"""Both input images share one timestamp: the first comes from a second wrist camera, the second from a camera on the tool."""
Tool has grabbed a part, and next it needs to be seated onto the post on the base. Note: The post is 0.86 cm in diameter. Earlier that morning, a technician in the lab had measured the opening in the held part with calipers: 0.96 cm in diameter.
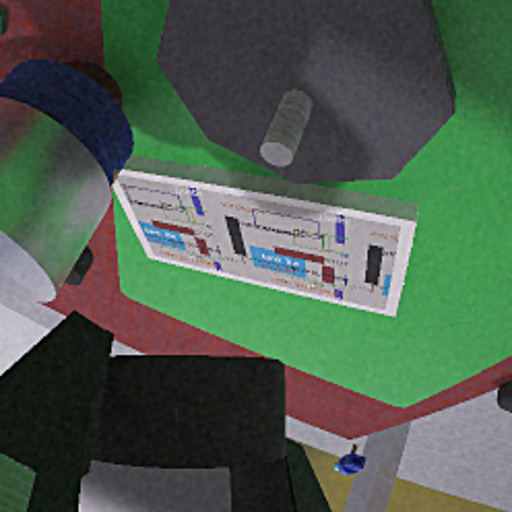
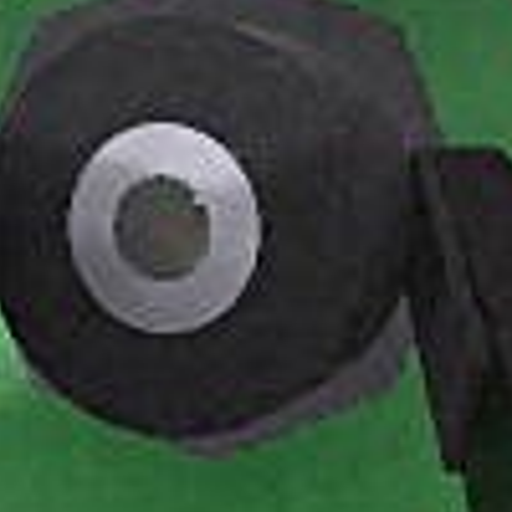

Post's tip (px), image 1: (276, 154)
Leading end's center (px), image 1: (182, 362)
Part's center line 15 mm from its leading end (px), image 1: (181, 442)
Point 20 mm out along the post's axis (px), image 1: (250, 215)
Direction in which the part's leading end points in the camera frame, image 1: [0.01, -0.94, 0.34]
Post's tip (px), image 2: (191, 177)
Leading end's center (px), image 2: (235, 218)
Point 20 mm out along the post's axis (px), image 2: (196, 178)
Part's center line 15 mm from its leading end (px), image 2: (172, 227)
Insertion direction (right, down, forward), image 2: [0.00, 0.08, 1.00]
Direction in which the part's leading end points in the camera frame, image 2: [0.44, 0.05, 0.90]
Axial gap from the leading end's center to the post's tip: 59.3 mm
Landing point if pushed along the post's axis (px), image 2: (209, 203)
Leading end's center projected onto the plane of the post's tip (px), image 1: (278, 142)
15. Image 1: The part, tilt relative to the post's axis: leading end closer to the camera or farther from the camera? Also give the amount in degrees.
Closer, 12°
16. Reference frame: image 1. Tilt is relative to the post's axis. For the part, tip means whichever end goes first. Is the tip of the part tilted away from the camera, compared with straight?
No
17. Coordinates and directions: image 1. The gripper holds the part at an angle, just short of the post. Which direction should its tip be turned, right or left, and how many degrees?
Right, 24 degrees
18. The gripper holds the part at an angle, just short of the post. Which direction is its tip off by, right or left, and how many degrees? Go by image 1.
Left, 24 degrees
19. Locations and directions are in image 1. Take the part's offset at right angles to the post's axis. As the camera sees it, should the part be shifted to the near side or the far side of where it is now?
the far side
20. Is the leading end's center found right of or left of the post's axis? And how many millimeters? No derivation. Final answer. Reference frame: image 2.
Right, 2.6 mm
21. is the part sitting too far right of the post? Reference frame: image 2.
yes
